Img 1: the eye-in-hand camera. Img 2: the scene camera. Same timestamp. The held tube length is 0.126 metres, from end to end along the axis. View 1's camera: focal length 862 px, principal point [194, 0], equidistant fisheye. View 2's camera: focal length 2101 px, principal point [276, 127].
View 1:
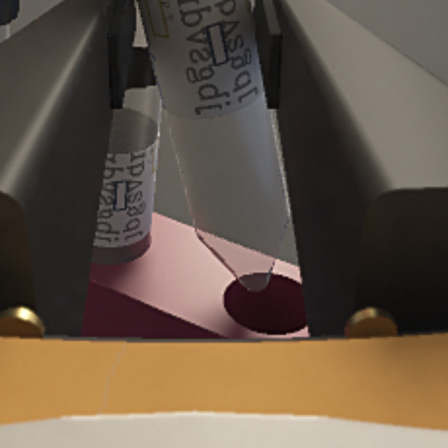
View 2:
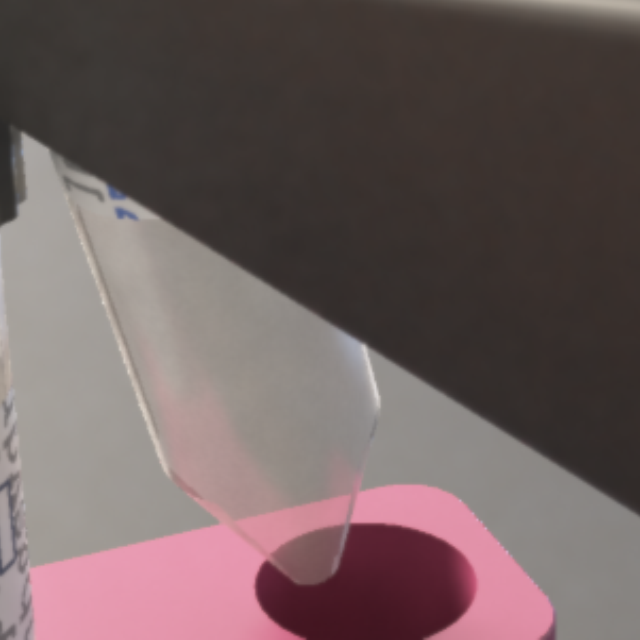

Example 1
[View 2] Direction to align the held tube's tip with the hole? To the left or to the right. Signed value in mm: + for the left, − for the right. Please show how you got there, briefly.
Tip at [312, 564], hole at [365, 582]
Gap along the axis ≈ 2.6 mm
Pushed straight in, it lands at [313, 582]
Its miss has a component of 52.2 px to the left
Scale that way ≈ 8.46 px/mm
Offset = 52.2 / 8.46 = 6.2 mm
Final answer: -6.2
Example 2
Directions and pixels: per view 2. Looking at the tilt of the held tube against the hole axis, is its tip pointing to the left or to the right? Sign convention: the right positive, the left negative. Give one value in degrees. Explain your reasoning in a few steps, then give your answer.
Tip at [312, 564]
30 mm back along its center line: [253, 376]
If it were straight, that would be at [304, 336]
The difference has a component of 50.8 px to the left
At about 8.97 px/mm, that's 50.8 / 8.97 = 5.7 mm
Its top leans asin(5.7 / 30) = 11° that way, so its tip points to the right
Final answer: 11
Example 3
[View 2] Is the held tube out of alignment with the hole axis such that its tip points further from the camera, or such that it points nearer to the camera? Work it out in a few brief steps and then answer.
If it were straight, the held tube would be seen about 57° from end-on
It's seen about 45° from end-on
Its top leans 57 - 45 = 12° nearer to the camera, so its tip points further from the camera
Final answer: Further
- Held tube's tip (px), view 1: [256, 283]
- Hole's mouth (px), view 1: [270, 302]
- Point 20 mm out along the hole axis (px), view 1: [281, 246]
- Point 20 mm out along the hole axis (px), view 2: [361, 434]
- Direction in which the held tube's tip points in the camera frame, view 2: [0.23, 0.80, 0.55]
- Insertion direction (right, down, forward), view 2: [0.04, 0.93, 0.36]
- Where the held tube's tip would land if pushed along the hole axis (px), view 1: [255, 290]
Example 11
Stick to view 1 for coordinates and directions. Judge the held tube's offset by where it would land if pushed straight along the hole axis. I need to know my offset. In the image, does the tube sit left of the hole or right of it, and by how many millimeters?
Left of it, 4.7 mm
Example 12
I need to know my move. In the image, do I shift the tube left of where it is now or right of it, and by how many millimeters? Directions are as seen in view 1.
Right of it, 4.7 mm
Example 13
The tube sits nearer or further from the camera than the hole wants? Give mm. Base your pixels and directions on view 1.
Further, 4.0 mm.
